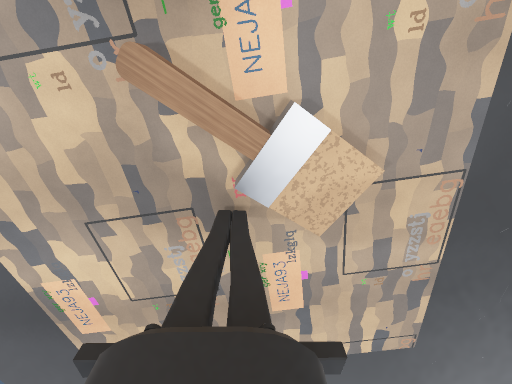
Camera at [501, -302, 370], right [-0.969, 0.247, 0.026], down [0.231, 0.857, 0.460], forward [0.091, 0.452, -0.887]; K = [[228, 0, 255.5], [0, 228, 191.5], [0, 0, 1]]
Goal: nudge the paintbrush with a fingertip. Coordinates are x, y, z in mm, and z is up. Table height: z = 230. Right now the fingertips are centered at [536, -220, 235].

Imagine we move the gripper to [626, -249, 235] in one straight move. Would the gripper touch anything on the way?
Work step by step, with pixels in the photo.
Path of the gripper's tip: [232, 215] to [92, 209]
Height above the table: 5 mm to 5 mm
Nothing is in the way.
Answer: No
